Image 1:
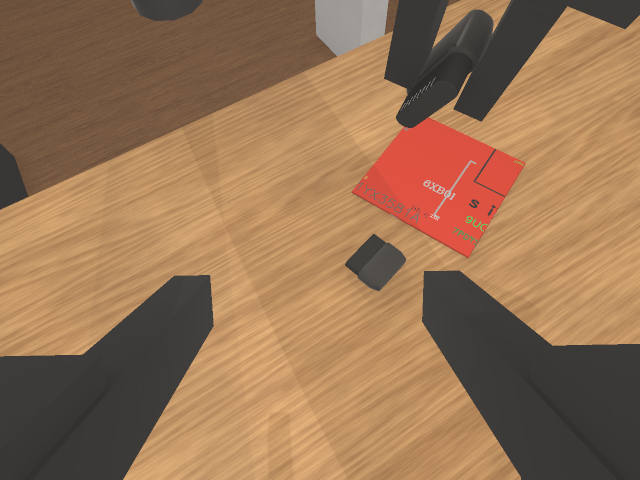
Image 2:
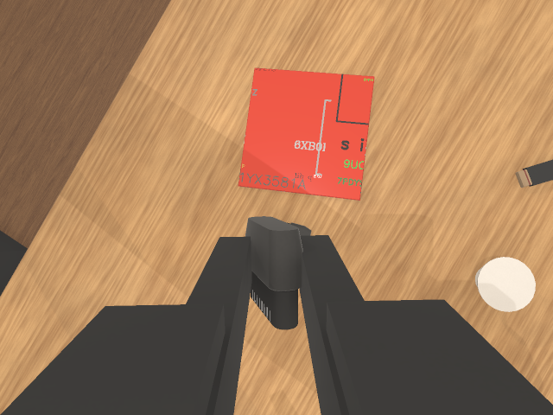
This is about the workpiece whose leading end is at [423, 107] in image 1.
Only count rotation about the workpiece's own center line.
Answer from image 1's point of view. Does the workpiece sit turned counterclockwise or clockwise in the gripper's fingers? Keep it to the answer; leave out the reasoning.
clockwise
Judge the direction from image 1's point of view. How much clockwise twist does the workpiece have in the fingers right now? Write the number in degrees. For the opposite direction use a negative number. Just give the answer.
+18.7
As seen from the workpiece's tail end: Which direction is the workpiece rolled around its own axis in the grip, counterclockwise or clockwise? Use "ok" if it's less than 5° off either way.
counterclockwise
